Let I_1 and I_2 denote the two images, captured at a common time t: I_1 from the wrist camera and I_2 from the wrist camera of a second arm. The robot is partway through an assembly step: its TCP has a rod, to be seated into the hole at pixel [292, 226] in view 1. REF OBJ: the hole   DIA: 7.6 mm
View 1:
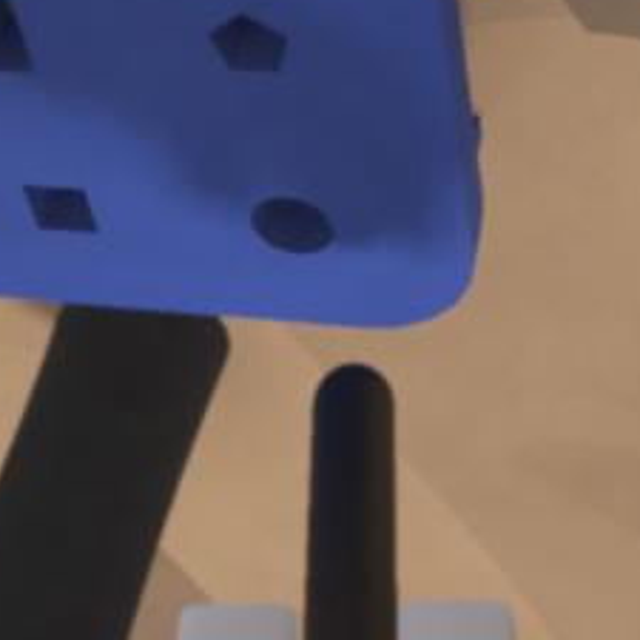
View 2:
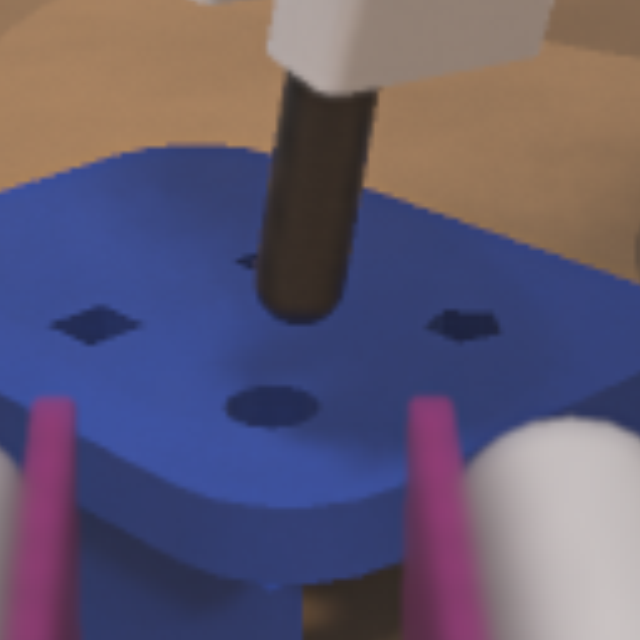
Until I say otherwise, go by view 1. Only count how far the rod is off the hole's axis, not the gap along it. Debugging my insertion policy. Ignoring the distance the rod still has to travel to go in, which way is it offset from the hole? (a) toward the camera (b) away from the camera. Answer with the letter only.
b
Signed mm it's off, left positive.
-8.5 mm
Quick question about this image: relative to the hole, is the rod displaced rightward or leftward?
It's displaced rightward.
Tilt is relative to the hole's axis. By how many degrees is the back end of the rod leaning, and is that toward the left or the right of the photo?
11°, toward the right.
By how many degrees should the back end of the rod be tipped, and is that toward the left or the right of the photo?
11°, toward the left.
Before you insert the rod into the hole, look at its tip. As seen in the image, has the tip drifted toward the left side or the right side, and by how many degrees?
The left side, 11 degrees
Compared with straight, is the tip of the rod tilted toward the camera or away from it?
The tip is tilted 5° away from the camera.
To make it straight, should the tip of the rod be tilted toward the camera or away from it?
The tip should be tilted 5° toward the camera.
